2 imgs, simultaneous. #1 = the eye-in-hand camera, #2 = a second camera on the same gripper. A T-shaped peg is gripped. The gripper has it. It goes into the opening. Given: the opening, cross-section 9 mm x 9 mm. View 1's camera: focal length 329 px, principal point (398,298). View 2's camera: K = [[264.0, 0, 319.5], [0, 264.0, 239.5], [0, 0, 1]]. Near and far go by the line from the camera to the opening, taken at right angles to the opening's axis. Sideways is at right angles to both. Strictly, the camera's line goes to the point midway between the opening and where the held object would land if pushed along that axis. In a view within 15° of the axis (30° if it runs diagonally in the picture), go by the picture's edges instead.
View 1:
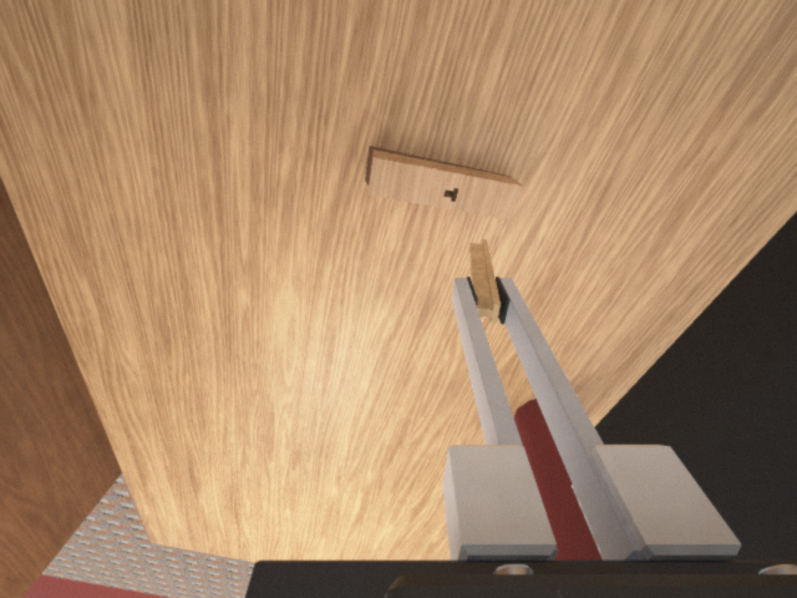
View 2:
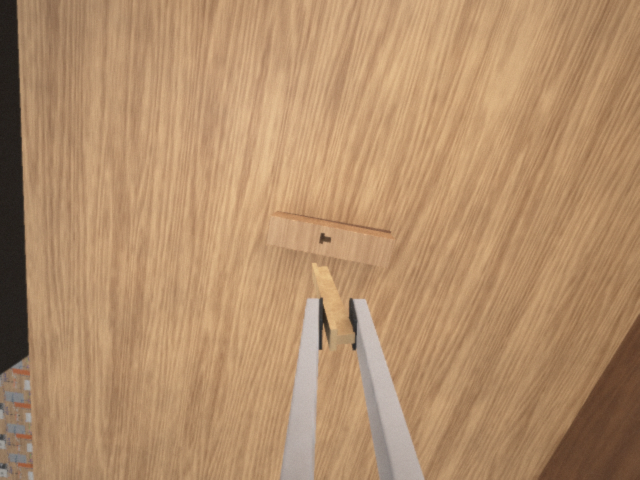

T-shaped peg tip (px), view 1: (477,246)
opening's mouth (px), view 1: (450,194)
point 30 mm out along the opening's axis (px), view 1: (459,208)
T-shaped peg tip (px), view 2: (319,269)
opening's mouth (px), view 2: (325,239)
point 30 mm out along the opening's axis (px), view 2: (323,249)
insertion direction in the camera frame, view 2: [0.05, -0.24, 0.97]
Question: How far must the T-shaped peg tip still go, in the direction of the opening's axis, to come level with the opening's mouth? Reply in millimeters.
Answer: Unclear at this size: probably 65 to 87 mm. A closer look would settle it.
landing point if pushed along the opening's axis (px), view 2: (324,235)
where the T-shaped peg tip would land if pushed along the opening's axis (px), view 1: (451,198)
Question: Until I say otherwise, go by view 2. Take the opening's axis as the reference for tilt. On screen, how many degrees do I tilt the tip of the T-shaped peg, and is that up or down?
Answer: 2°, down
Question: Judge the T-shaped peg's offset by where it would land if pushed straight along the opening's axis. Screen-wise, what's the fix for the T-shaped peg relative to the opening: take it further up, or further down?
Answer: Take it further down on the screen.
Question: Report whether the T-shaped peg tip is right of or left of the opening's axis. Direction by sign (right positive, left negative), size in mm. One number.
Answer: 0
